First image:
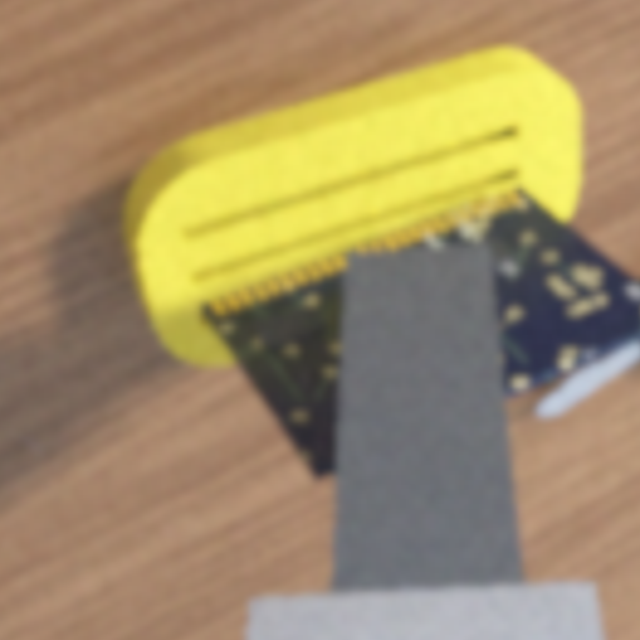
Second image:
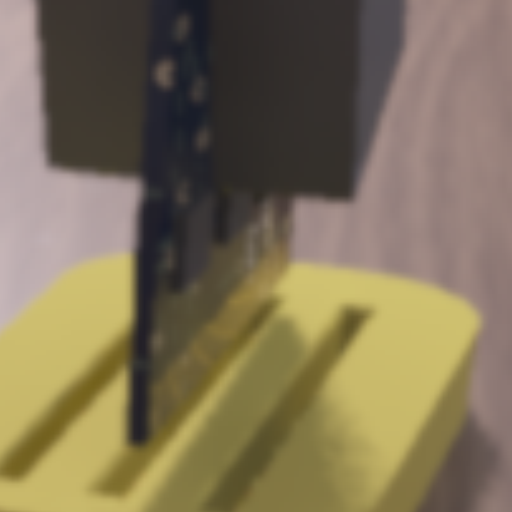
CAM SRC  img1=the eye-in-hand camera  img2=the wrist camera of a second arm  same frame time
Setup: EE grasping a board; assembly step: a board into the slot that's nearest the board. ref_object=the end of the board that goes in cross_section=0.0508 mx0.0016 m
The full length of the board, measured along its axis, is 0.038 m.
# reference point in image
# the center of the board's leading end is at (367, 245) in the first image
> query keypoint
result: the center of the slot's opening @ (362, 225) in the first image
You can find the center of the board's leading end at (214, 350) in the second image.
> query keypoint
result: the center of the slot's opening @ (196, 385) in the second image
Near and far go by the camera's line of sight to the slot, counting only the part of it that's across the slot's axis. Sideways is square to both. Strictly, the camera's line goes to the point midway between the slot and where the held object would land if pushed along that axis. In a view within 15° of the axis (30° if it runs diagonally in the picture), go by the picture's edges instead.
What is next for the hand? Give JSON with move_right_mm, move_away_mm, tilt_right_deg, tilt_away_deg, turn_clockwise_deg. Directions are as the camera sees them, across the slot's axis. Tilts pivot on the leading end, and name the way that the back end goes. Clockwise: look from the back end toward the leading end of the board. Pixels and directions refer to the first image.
{"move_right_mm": 1.3, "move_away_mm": -0.8, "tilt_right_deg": -2, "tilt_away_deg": 1, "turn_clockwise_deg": 1}
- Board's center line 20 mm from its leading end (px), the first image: (435, 318)
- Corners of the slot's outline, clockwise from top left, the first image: (190, 274), (518, 167), (518, 180), (193, 287)
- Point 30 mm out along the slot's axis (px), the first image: (462, 342)
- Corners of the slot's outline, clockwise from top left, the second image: (257, 293), (284, 297), (121, 496), (89, 491)
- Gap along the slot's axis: 3.2 mm
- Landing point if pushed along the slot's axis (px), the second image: (210, 390)
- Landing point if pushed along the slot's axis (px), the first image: (358, 234)

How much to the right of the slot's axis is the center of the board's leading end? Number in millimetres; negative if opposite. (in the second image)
+1.1
